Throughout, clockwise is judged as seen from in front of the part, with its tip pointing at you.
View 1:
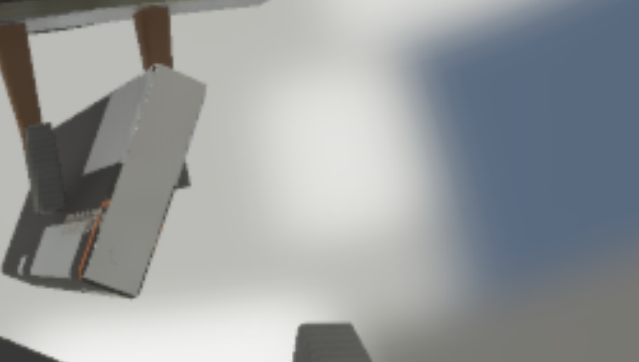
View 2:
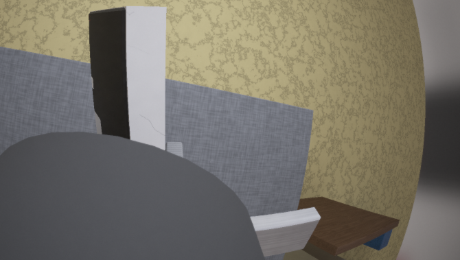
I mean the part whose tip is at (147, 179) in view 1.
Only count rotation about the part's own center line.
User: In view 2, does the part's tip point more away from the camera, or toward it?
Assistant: away
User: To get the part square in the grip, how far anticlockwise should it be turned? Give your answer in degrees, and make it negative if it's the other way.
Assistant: 31
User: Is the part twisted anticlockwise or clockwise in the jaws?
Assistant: clockwise
